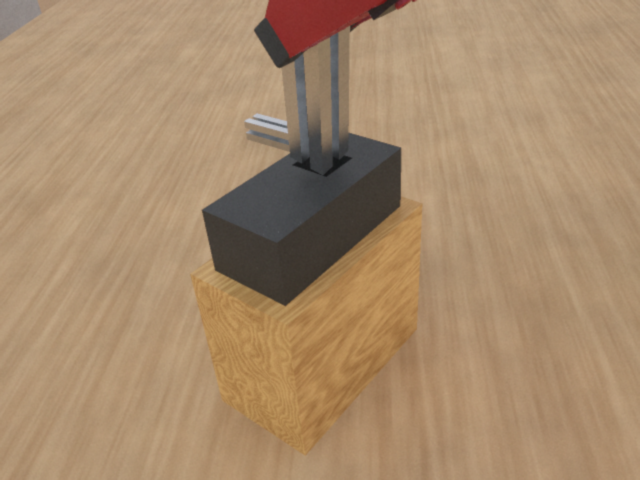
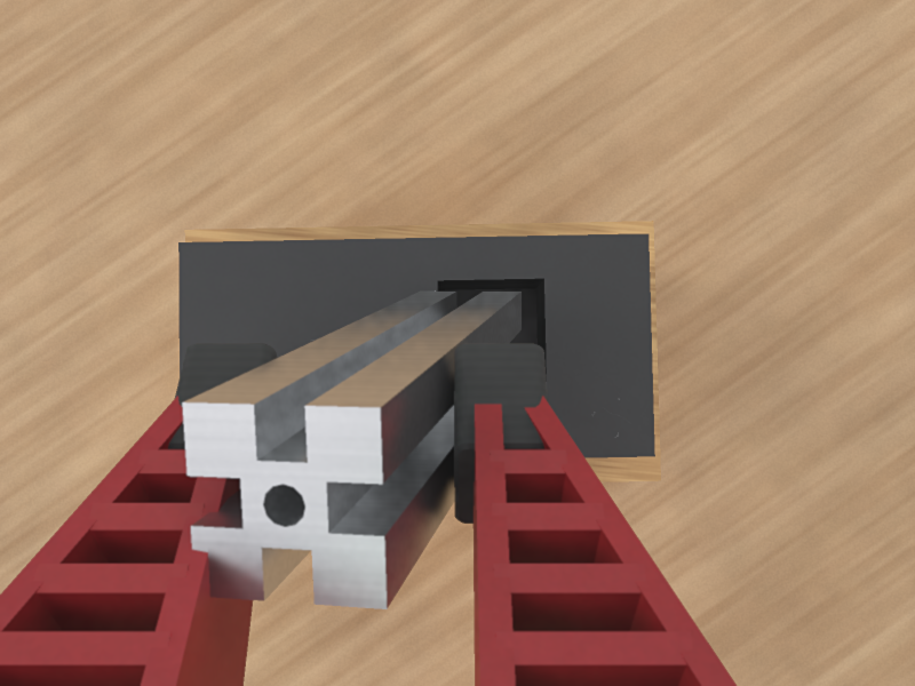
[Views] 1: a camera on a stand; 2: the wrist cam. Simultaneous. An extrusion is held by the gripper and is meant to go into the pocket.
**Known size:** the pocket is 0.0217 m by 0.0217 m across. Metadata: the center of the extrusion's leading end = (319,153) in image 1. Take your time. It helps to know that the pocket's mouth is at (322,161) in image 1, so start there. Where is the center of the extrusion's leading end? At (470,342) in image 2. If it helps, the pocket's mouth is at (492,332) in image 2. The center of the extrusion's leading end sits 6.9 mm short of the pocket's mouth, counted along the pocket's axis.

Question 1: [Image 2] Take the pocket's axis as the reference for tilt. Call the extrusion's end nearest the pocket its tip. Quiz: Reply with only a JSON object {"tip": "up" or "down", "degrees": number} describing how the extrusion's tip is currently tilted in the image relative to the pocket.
{"tip": "up", "degrees": 12}

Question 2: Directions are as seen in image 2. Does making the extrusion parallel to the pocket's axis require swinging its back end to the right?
Yes

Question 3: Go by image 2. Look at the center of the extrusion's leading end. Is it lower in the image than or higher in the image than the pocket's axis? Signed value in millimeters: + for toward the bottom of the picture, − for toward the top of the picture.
2.2

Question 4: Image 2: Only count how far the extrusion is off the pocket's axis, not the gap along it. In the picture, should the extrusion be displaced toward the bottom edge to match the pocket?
No

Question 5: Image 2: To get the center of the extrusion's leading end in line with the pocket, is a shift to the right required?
Yes

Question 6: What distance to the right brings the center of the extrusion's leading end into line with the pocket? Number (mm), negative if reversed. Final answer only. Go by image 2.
4.4

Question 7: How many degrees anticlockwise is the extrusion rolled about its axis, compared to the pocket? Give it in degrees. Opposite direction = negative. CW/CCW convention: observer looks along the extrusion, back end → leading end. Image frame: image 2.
-1

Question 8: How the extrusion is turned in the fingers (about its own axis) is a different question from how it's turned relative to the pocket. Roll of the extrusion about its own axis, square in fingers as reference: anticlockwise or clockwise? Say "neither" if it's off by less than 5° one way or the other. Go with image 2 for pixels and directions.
neither

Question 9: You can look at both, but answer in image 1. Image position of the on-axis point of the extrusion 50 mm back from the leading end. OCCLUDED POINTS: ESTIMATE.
(315,67)

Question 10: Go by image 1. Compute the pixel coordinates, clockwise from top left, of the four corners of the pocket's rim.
(291,165), (318,147), (353,157), (326,177)

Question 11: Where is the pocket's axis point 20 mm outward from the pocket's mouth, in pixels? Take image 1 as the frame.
(319,124)

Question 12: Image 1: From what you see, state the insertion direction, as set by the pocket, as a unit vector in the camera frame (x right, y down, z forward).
[0.07, 0.80, 0.60]

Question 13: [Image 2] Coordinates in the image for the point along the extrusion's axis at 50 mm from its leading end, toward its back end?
(407,397)

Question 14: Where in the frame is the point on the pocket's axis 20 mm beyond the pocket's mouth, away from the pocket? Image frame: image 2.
(496,326)

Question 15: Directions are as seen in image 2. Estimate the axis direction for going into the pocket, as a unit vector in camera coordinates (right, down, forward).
[0.00, 0.04, 1.00]

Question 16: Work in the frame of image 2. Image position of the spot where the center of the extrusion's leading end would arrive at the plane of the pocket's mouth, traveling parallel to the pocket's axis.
(470,343)

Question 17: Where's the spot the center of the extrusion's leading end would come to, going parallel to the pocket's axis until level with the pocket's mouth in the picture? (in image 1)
(320,166)
